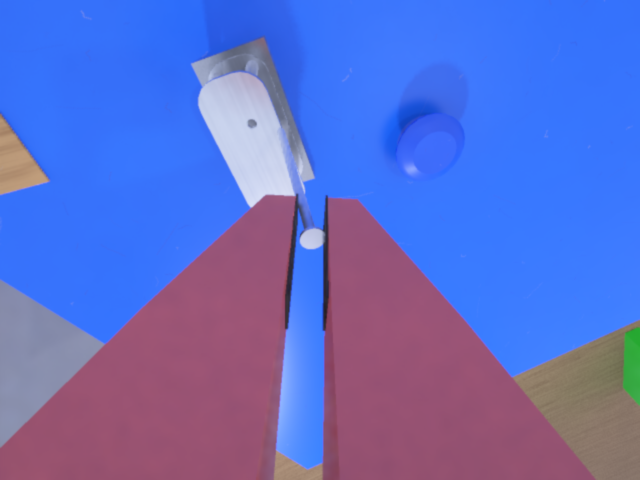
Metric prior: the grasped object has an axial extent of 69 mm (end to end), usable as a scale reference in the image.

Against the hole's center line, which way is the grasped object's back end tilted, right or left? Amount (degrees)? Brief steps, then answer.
Tip at [279, 127]
50 mm back along its center line: [300, 197]
If it were straight, that would be at [278, 197]
The difference has a component of 21.8 px right
At about 3.52 px/mm, that's 21.8 / 3.52 = 6.2 mm
Its back end leans asin(6.2 / 50) = 7° that way, so its tip points left
Final answer: right, 7°
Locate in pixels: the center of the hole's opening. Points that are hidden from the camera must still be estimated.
[251, 124]
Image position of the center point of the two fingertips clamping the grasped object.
[311, 210]
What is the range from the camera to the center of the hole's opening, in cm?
15.7 cm
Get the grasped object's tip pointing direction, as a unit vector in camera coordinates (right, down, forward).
[-0.20, -0.62, 0.76]
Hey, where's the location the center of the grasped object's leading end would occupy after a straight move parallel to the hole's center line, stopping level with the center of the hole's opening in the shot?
[279, 125]
